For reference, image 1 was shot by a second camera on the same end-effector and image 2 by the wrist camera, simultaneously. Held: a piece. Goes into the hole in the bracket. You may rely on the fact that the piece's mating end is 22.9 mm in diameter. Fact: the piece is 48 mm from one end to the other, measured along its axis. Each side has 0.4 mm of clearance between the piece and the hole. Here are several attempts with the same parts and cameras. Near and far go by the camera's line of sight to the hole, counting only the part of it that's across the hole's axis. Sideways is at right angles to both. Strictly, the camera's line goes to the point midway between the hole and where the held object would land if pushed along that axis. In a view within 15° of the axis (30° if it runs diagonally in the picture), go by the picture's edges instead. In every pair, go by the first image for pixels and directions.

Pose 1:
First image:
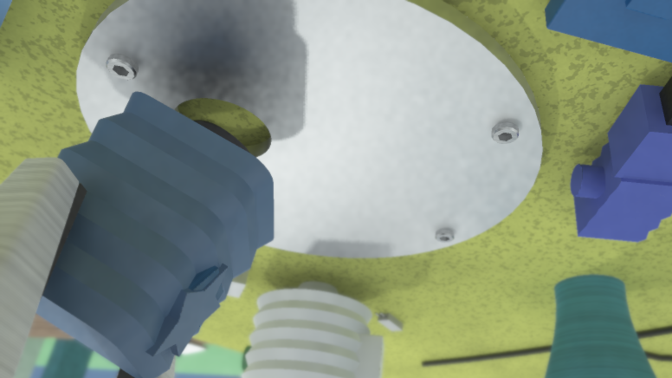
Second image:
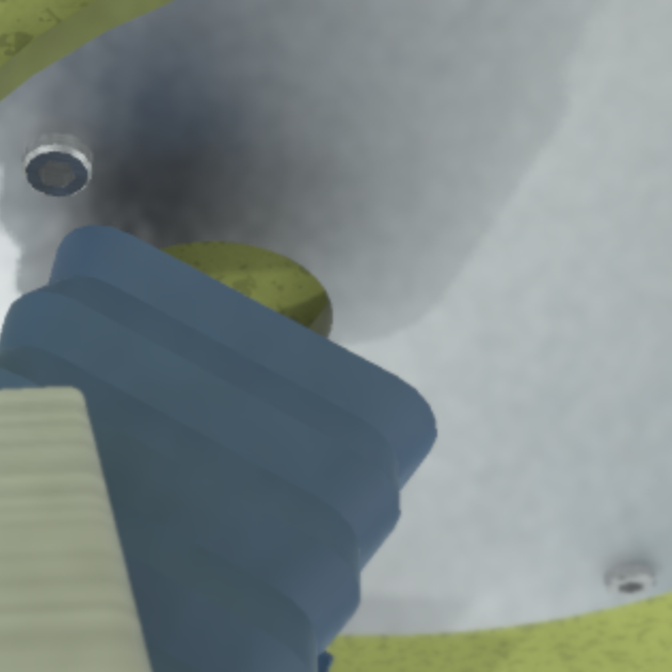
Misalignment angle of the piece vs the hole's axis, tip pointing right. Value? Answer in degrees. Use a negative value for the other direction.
24
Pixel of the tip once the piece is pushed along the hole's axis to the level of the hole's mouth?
[230, 133]
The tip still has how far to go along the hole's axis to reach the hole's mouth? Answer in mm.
7.0 mm

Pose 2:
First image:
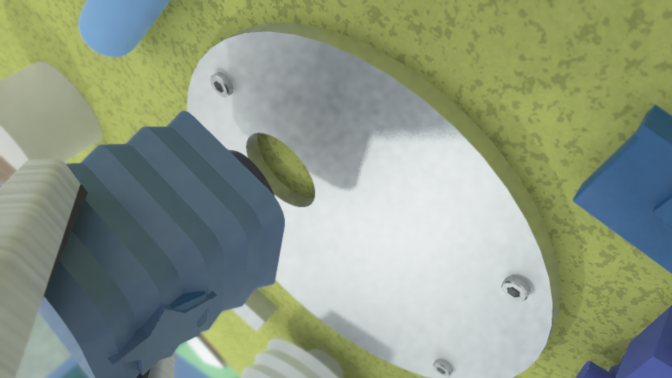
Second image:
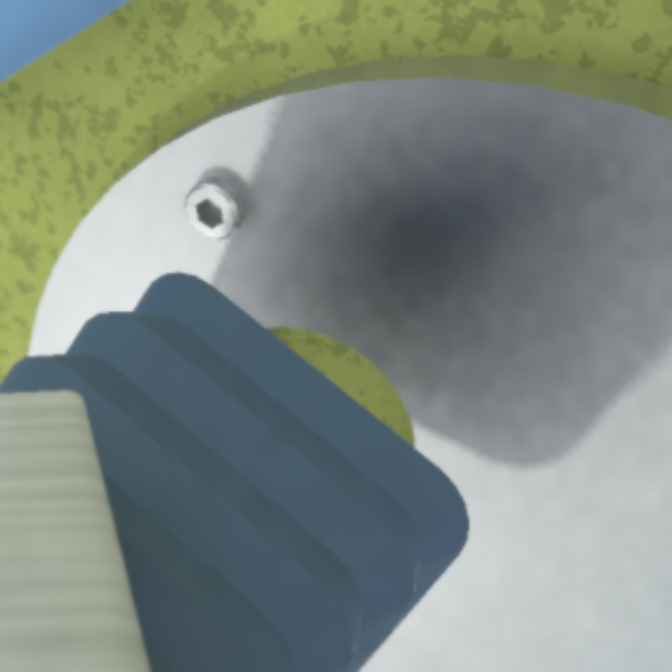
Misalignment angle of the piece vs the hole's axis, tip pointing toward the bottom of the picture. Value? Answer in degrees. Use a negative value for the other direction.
10
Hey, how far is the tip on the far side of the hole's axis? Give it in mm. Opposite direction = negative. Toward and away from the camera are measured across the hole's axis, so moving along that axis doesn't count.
-4.9
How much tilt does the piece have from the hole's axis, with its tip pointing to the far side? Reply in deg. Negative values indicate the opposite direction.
0
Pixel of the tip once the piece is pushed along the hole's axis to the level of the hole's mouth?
[284, 162]
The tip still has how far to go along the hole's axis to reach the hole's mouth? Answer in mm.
12.6 mm

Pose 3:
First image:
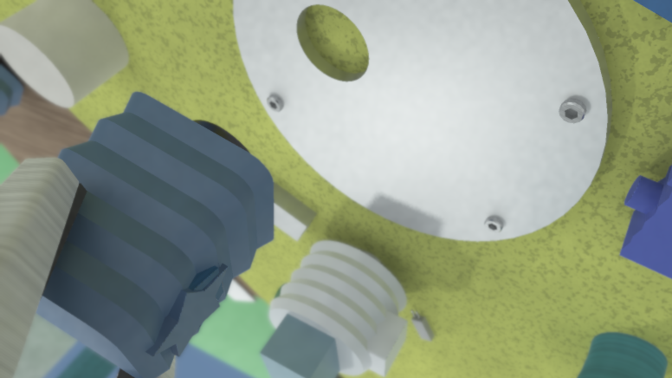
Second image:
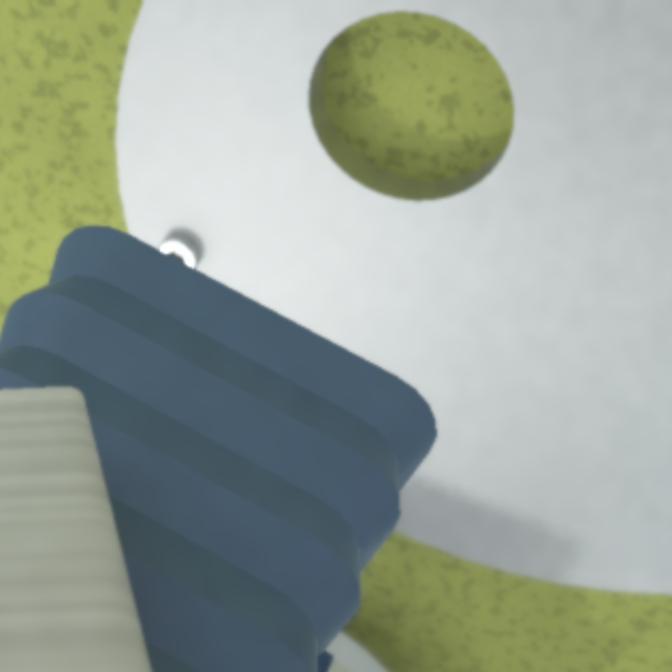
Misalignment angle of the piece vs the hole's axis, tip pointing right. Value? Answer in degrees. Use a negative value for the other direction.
0
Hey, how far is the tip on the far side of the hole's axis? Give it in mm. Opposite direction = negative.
3.6
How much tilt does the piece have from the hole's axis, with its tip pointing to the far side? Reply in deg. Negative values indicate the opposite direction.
0
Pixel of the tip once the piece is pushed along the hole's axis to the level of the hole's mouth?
[327, 52]
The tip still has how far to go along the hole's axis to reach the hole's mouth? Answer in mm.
46.1 mm

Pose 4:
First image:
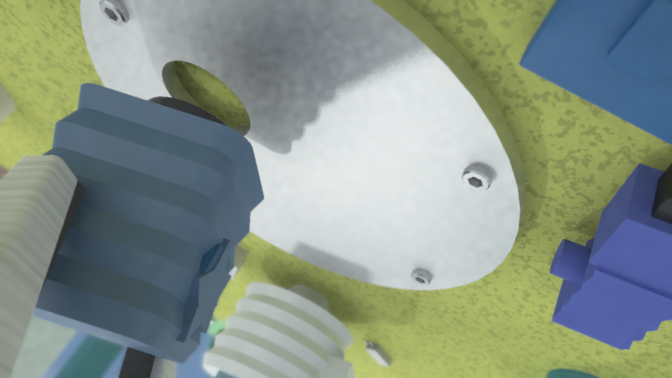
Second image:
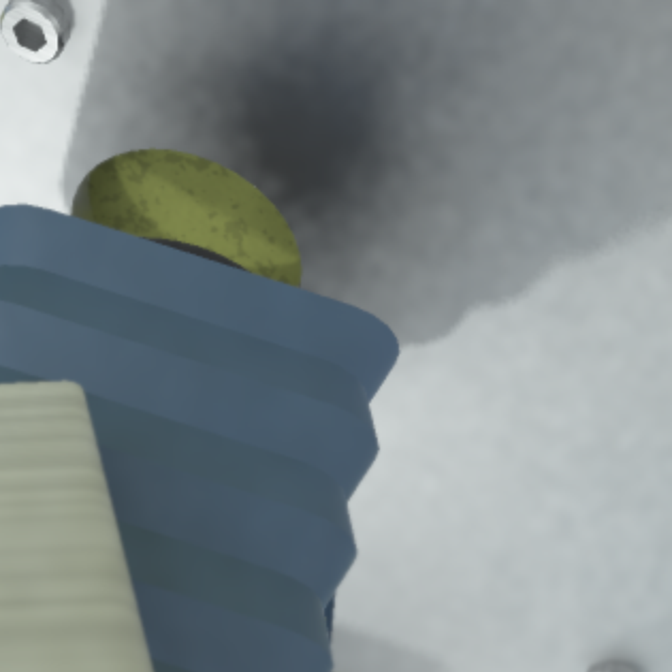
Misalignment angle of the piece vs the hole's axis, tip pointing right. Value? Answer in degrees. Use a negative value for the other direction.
-10
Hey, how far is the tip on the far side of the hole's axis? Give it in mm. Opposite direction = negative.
-1.4
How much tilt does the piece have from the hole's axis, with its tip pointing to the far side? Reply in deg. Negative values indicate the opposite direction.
-1
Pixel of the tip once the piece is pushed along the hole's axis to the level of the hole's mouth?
[213, 104]
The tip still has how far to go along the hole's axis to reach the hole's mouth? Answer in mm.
8.2 mm

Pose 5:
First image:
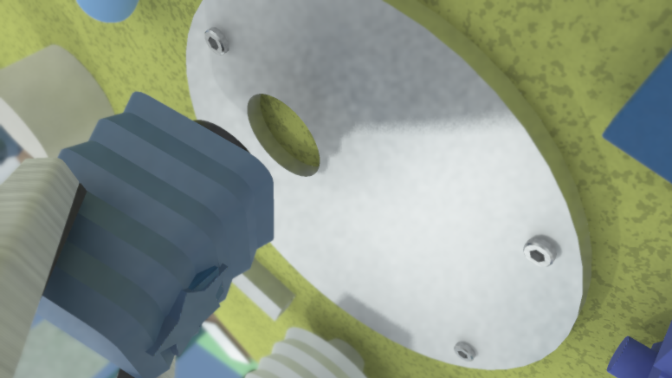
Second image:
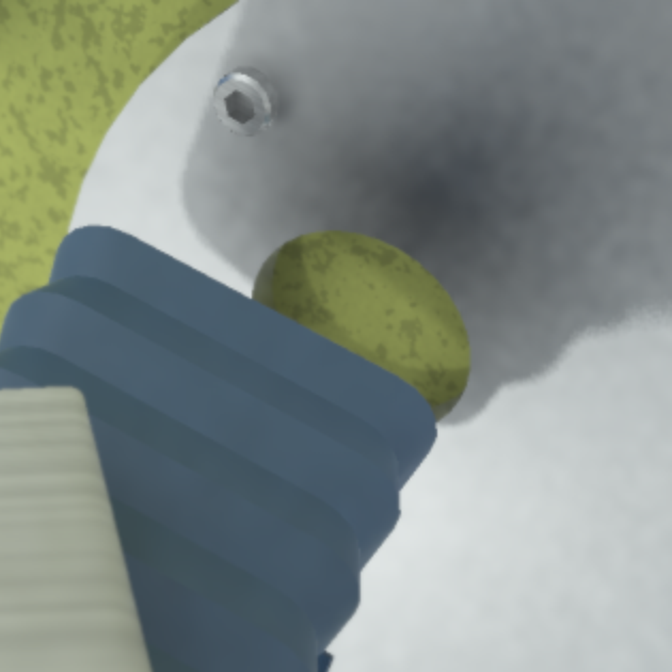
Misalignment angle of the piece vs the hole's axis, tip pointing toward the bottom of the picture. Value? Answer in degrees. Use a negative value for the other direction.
-7
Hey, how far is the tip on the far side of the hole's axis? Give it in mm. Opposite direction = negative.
5.4
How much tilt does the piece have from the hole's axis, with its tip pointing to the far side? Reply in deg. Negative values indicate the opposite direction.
3
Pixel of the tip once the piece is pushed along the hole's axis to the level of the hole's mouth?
[262, 128]
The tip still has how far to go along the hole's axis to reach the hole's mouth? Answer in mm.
12.8 mm

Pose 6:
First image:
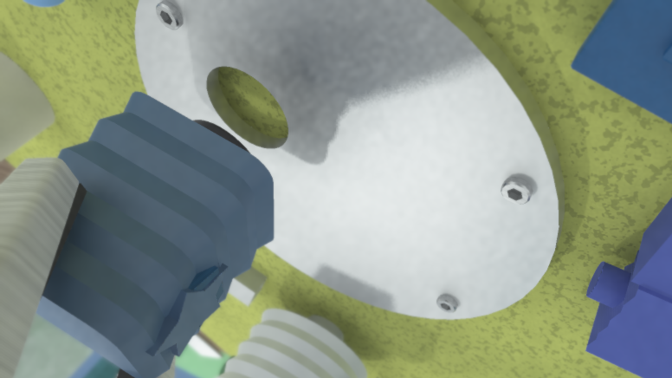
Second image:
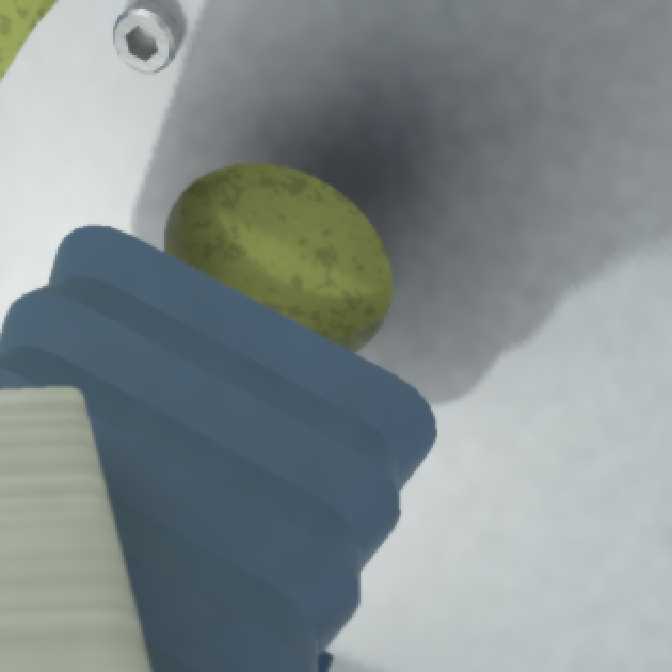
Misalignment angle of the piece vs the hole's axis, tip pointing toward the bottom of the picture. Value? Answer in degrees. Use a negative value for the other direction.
0
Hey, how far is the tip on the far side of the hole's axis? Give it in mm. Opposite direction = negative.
3.9
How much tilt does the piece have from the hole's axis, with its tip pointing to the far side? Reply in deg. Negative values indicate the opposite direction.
-2
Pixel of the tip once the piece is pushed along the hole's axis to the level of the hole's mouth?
[253, 128]
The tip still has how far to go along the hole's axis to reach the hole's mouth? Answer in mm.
11.4 mm
